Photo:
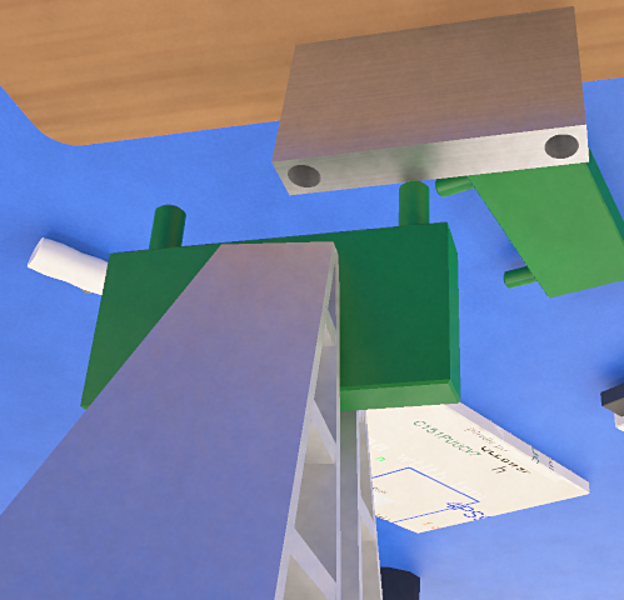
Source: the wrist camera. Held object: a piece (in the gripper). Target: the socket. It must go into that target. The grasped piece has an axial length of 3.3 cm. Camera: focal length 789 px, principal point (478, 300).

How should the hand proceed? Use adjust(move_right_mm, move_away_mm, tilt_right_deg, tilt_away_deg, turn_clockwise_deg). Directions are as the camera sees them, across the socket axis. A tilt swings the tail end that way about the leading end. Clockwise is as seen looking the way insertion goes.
adjust(19.7, -11.2, -4, -8, -2)
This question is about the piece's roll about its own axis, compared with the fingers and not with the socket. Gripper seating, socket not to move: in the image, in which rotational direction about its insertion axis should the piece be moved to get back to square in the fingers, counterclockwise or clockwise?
Clockwise
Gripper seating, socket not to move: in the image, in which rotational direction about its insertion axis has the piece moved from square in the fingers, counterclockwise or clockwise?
Counterclockwise
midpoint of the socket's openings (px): (430, 161)
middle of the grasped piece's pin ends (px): (290, 198)
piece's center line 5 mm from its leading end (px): (288, 226)
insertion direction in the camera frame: [0.00, -0.83, 0.56]
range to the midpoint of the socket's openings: 11.7 cm
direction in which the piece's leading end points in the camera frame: [-0.03, -0.90, 0.43]
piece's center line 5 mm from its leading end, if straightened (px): (286, 223)
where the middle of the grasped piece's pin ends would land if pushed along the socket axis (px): (291, 193)
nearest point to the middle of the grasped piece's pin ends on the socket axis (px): (429, 166)
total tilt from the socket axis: 8.8°
